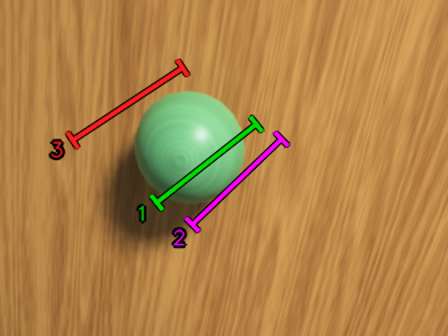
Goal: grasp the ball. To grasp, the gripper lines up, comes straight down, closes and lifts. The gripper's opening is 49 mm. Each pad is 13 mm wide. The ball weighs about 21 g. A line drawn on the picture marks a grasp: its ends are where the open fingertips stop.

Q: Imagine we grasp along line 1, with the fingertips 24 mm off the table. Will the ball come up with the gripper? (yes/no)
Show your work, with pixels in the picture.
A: Open fingertips: (156, 202) and (256, 124)
Way in: clear.
The fingers overlap it by 16 mm from their tips.
Width at the pads: 39 mm
Once gripped, the pads press on it about 15° from head-on.
Weight: about 21 g
Center of mass: (190, 148), 7 mm horizontally from the middle of where it's gripped
The pads can hold that.
Answer: yes
